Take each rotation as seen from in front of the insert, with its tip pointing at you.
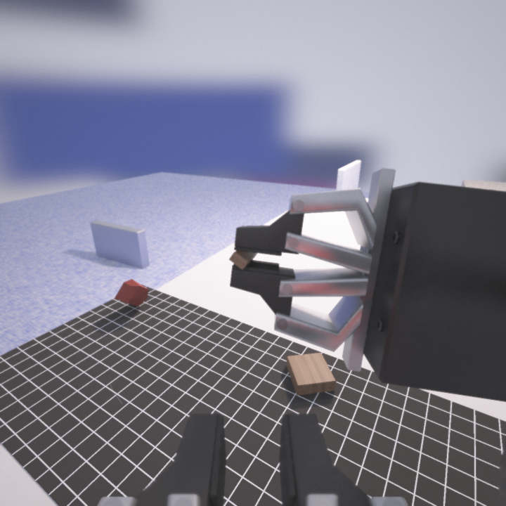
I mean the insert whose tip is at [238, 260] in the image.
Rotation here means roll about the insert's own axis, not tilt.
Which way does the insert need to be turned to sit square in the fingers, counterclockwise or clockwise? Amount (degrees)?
28 deg counterclockwise
